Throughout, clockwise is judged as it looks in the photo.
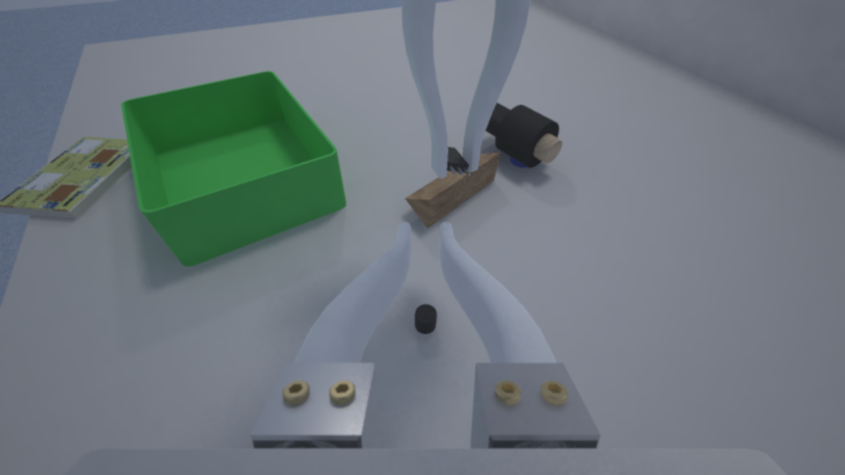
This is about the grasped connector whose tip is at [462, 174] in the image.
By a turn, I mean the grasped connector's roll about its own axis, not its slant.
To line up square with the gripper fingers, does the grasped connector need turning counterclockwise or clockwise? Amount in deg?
18 degrees counterclockwise
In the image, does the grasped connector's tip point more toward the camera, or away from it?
Toward
